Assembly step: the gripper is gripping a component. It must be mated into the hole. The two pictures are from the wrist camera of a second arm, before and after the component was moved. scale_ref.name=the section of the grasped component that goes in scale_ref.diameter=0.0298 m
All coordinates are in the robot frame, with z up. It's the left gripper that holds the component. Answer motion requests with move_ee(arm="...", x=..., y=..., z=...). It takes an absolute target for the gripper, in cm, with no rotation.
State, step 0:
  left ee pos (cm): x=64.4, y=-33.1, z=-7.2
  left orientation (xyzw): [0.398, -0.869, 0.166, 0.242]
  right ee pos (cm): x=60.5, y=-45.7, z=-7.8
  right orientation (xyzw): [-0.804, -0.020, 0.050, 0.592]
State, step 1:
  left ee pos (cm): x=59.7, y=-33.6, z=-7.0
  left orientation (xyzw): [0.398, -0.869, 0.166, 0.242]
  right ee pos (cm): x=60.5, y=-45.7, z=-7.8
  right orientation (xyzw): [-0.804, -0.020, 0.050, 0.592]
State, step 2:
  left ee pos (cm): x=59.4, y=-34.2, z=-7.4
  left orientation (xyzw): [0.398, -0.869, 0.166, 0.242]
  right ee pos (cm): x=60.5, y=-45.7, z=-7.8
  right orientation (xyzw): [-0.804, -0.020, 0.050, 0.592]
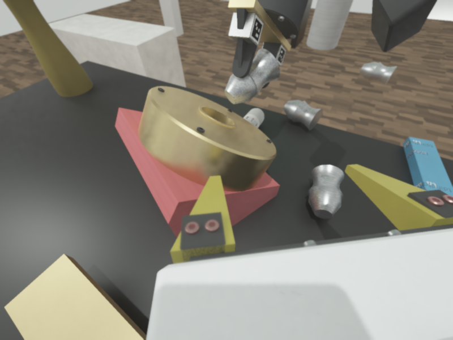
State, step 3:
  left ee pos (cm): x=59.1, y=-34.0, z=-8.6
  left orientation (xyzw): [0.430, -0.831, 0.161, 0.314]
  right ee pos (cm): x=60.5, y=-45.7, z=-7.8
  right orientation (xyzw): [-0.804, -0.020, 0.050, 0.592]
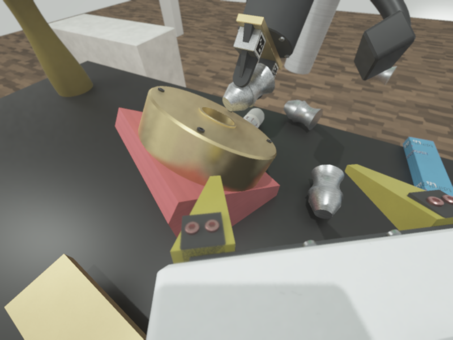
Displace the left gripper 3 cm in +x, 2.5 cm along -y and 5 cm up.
move_ee(arm="left", x=62.1, y=-36.5, z=-3.6)
